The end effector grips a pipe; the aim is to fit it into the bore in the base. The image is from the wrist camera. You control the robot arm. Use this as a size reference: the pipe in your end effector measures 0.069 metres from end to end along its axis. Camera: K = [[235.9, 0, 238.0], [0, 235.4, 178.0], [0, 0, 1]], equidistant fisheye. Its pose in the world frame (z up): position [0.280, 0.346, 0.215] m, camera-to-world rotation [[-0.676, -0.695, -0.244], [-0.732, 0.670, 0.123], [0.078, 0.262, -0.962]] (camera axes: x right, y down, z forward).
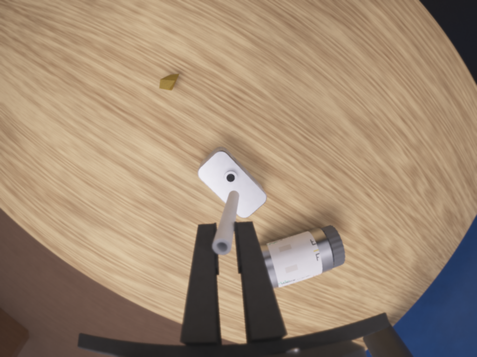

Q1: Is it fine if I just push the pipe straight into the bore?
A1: No. Tilt the pipe's back end 7° to the right and 4° further from the camera, pivoting on its tip. Then slide it straight in.
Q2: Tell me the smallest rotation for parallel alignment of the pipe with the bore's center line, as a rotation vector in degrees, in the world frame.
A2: [3, -7, 0]
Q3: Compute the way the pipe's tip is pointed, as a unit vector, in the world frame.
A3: [-0.13, -0.05, -0.99]
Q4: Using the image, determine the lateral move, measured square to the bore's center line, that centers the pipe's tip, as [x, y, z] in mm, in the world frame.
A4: [-0.1, 0.0, 0.0]
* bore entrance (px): (230, 177)
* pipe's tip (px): (233, 195)
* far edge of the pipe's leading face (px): (234, 200)
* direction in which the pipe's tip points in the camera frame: [0.05, -0.21, 0.98]
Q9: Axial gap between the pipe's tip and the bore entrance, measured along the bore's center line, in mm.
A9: Hard to tell from this far: about 36 to 56 mm. A closer look would settle it.
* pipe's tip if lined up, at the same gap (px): (233, 195)
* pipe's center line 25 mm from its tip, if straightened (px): (236, 210)
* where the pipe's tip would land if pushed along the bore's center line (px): (230, 177)
